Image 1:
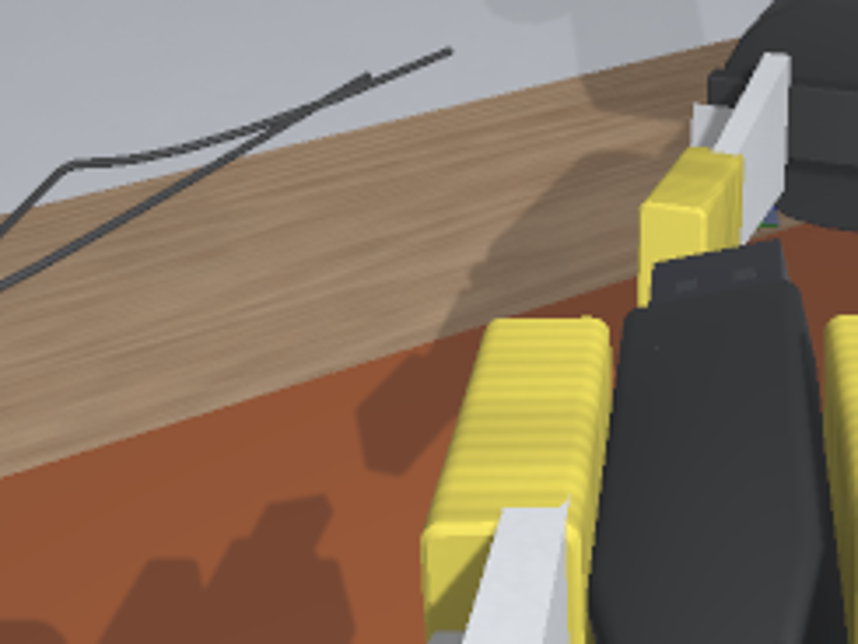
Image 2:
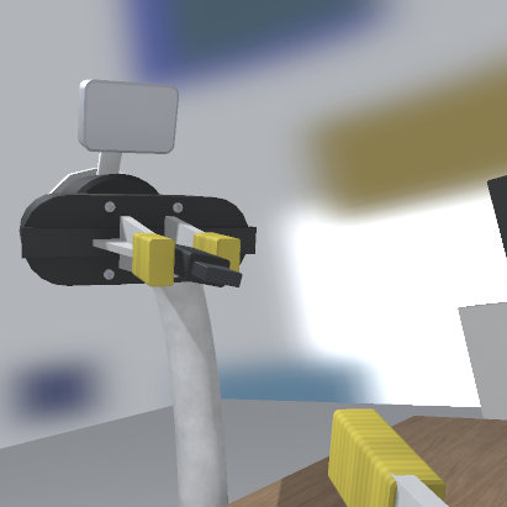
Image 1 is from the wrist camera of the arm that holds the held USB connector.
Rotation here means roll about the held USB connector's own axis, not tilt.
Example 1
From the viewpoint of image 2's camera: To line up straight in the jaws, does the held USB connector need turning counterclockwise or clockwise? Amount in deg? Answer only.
Counterclockwise, 12 deg
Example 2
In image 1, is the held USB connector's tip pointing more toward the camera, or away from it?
Away
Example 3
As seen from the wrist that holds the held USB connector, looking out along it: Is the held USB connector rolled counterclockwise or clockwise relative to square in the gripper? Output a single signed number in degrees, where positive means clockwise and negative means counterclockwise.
-12
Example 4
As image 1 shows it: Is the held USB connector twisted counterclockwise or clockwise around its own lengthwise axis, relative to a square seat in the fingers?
Counterclockwise
